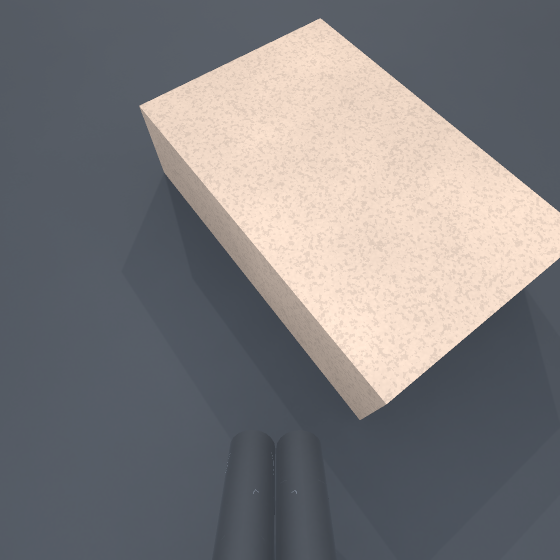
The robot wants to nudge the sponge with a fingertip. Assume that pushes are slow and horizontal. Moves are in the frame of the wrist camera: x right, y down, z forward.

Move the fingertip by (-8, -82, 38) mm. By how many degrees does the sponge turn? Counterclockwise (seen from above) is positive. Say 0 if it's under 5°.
-17
